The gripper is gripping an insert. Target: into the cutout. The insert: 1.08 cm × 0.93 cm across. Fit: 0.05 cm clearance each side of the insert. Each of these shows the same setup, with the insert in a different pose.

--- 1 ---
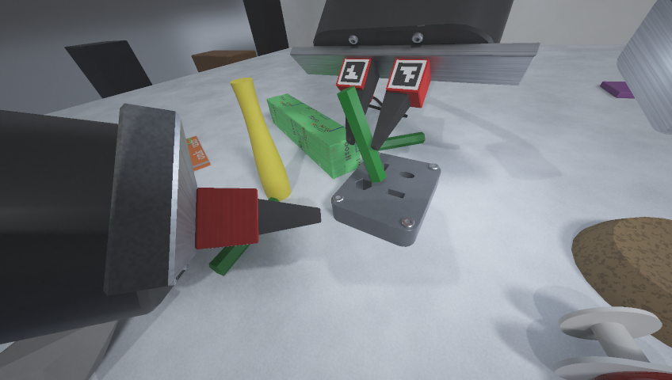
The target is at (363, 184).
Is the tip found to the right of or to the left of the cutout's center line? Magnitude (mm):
right, 9.5 mm
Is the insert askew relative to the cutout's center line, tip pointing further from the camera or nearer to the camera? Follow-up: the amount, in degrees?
nearer, 6 deg
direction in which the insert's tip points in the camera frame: [0.40, 0.78, 0.48]
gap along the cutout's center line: 8.4 mm

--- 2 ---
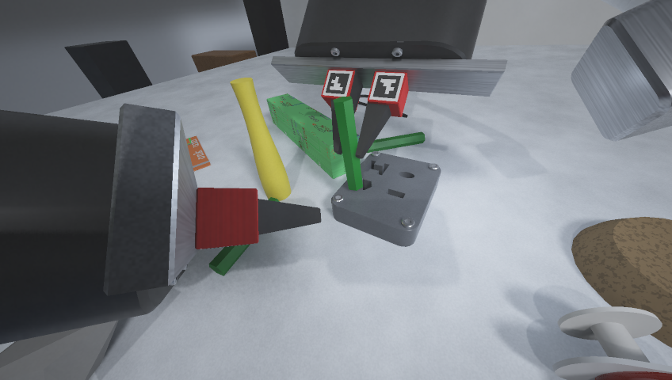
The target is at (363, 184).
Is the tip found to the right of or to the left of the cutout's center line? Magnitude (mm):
left, 5.4 mm
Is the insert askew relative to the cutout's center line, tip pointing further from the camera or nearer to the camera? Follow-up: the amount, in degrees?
nearer, 3 deg
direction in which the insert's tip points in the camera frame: [0.17, 0.79, 0.59]
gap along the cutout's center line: 1.9 mm

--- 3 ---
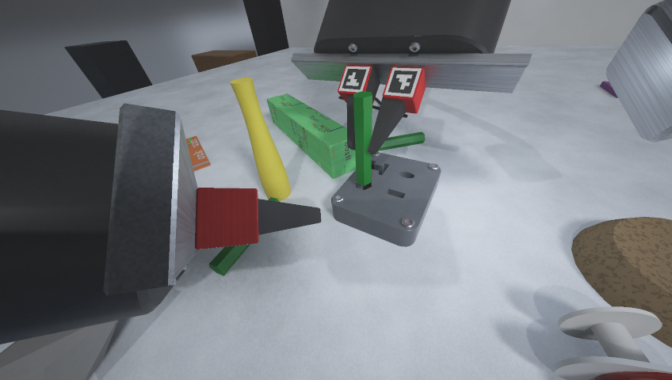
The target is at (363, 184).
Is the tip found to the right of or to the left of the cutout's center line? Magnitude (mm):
0.0 mm
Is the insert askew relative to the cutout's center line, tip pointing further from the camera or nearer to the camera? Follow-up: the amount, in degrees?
0 deg
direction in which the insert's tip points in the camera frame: [0.09, 0.76, 0.64]
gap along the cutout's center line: 2.9 mm

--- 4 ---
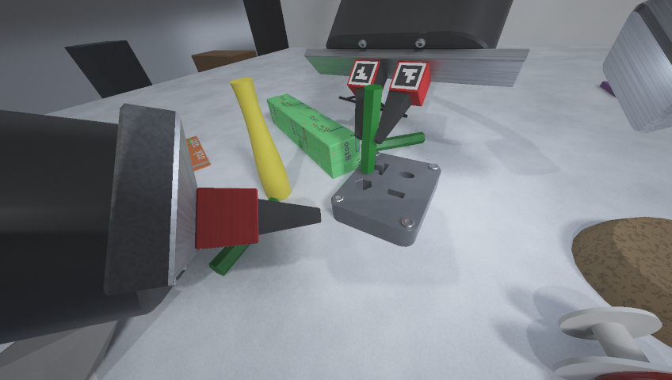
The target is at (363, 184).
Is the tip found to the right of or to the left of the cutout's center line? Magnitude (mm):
right, 2.5 mm
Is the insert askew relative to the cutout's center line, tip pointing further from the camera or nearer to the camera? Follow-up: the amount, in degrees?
further, 1 deg
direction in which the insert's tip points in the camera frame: [0.03, 0.75, 0.67]
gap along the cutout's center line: 3.1 mm

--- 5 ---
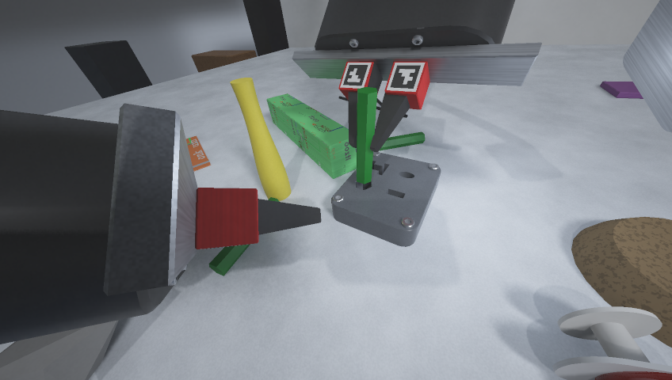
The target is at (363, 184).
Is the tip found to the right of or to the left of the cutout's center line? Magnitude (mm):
right, 0.2 mm
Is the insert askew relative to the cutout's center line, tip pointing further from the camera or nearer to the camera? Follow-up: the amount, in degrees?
further, 1 deg
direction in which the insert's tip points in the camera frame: [0.05, 0.75, 0.66]
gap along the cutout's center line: 5.6 mm

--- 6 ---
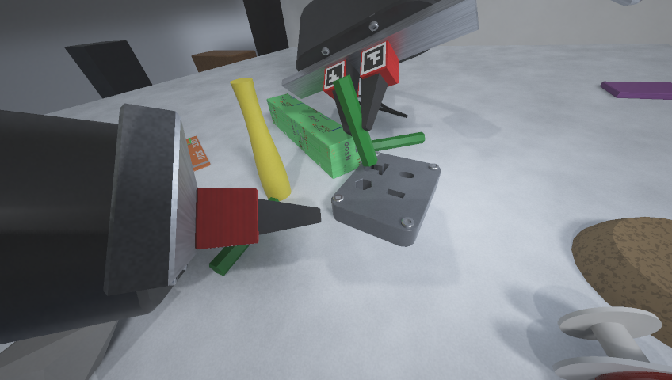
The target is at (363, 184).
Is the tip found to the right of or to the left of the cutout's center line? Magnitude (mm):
right, 4.6 mm
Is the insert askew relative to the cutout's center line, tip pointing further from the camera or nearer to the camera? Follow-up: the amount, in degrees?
nearer, 8 deg
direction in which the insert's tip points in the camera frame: [0.37, 0.81, 0.46]
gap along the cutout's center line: 10.0 mm

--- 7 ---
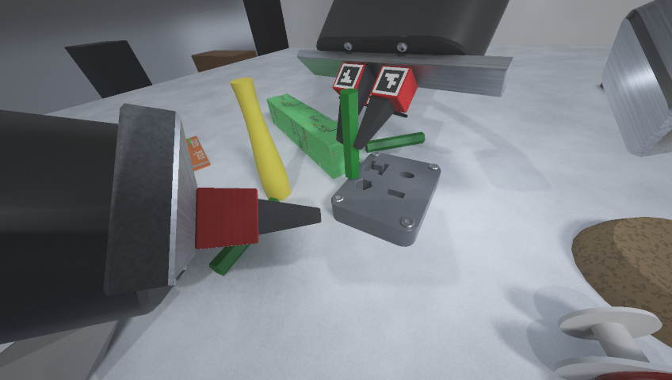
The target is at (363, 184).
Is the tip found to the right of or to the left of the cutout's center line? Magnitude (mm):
left, 7.3 mm
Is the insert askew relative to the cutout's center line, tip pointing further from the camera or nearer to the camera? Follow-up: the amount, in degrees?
0 deg
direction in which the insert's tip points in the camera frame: [0.08, 0.76, 0.64]
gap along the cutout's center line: 3.0 mm

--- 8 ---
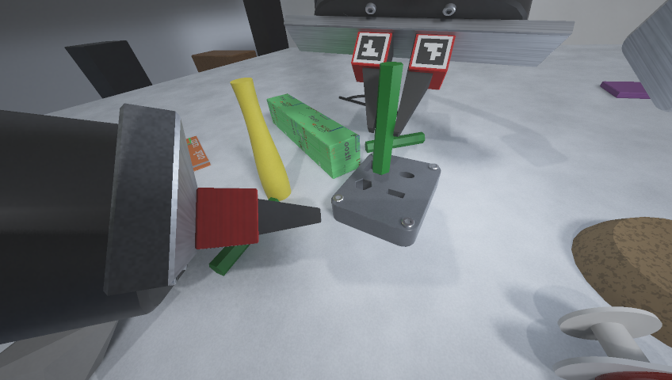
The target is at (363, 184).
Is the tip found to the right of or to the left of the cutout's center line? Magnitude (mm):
right, 10.4 mm
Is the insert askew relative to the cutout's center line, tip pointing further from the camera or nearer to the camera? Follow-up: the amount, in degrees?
nearer, 2 deg
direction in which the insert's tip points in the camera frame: [0.04, 0.78, 0.63]
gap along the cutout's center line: 17.1 mm
